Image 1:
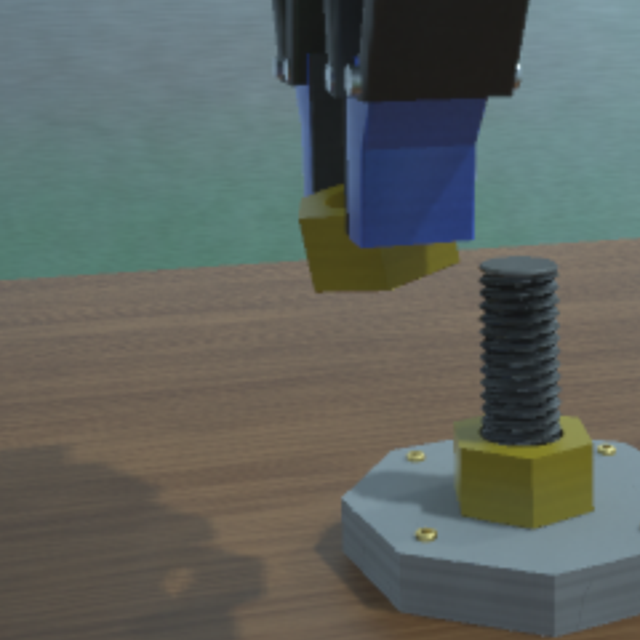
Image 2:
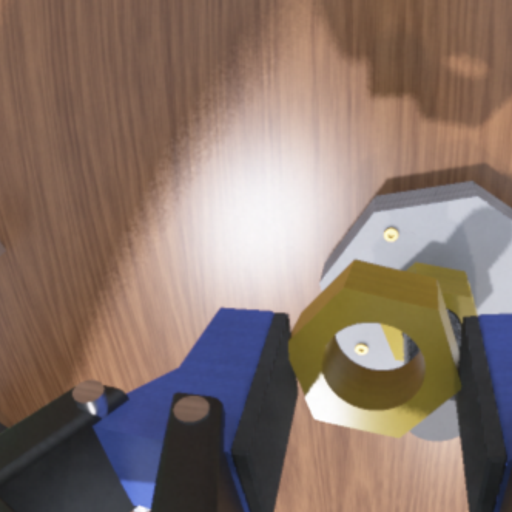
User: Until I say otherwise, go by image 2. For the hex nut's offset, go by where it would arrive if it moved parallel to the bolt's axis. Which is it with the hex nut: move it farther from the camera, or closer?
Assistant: Move it farther from the camera, 30.3 mm.

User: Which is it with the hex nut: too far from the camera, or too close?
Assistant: Too close to the camera, 30.3 mm.

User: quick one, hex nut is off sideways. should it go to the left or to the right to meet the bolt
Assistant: to the right

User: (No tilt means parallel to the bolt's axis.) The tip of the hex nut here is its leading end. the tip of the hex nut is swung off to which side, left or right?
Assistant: right

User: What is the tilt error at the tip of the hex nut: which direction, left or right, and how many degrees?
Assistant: Right, 3°

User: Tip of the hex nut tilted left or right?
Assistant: Right

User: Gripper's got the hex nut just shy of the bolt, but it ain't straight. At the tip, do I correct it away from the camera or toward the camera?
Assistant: Toward

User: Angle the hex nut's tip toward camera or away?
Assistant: toward

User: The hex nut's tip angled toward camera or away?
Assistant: away
